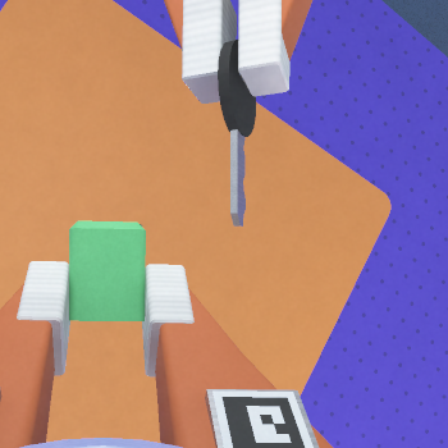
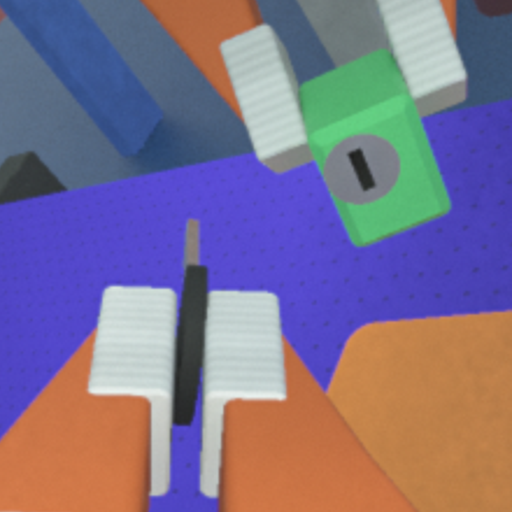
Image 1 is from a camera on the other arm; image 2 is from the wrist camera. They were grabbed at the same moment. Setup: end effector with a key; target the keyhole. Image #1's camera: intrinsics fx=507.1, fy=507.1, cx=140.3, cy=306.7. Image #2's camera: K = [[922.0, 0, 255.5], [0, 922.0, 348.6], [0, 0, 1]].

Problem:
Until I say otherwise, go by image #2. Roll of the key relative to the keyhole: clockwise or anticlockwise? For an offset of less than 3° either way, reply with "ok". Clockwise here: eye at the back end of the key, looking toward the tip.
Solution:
clockwise
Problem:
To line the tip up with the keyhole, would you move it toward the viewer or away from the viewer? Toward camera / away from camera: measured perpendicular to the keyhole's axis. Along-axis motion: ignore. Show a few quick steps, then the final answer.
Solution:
Image #2: tip at (191, 230), keyhole at (361, 169)
Image #1: tip at (238, 226), keyhole at (117, 225)
Let g be the gap along the axis, d the offset away from image #2's camera, and s the offset to the right in image #2
s ≈ -31.6 mm
In image #2 it looks 0.8 mm out along the axis: 0.45 g + 0.87 d + 0.19 s = 0.8
In image #1 it looks 0.3 mm out along the axis: 0.99 g - 0.13 d - 0.04 s = 0.3
Solving: g = 0.0 mm, d = 7.8 mm
Final answer: toward
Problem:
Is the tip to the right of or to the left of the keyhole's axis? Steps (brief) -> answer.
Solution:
Tip at (191, 230), keyhole at (361, 169)
Gap along the axis ≈ 0.2 mm
Pushed straight in, it lands at (191, 229)
Its miss has a component of 176.6 px to the left
Scale that way ≈ 5.59 px/mm
Offset = 176.6 / 5.59 = 31.6 mm
Final answer: left
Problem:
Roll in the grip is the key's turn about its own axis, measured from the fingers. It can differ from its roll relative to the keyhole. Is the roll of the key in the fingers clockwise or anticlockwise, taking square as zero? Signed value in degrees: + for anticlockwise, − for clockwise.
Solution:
-5
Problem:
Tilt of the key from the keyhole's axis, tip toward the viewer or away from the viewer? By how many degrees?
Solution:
1° away
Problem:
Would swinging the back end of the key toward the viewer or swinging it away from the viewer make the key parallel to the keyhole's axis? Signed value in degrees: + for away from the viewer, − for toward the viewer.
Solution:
1
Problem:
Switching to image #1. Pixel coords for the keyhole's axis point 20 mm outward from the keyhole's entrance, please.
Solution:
(117, 150)
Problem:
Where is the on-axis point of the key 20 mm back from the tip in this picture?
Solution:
(238, 151)
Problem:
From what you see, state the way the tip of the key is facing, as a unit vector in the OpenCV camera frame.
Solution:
[0.01, 1.00, 0.03]
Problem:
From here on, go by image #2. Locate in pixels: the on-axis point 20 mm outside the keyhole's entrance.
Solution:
(378, 225)
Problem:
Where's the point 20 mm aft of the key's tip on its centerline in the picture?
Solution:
(189, 288)
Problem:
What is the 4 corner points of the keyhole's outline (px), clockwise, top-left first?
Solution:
(346, 153), (360, 147), (376, 186), (363, 191)
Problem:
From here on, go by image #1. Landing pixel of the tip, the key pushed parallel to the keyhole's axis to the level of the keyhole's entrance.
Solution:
(238, 226)
